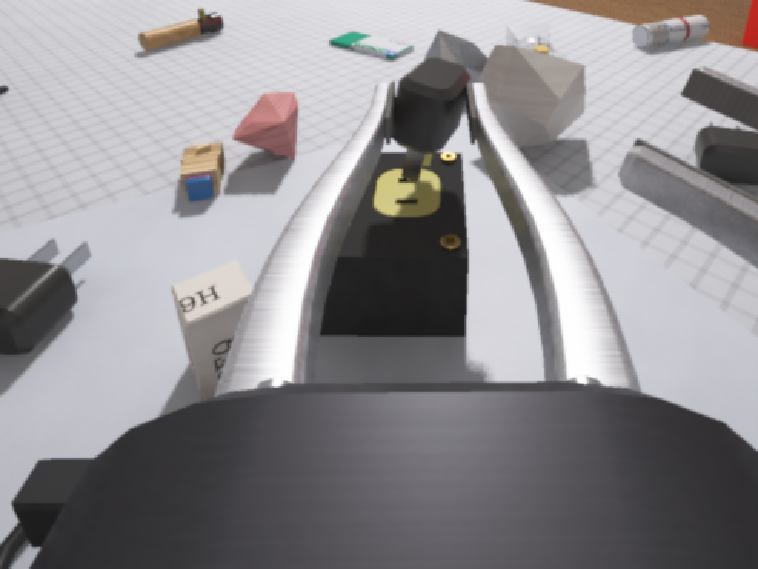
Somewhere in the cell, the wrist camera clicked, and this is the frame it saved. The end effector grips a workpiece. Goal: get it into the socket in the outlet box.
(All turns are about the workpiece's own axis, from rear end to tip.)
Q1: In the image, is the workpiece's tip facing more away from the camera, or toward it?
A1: Away
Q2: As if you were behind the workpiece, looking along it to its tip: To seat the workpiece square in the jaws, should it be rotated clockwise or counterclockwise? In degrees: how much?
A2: 19.1 deg counterclockwise
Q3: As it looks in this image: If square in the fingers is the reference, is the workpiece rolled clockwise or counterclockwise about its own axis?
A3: Clockwise
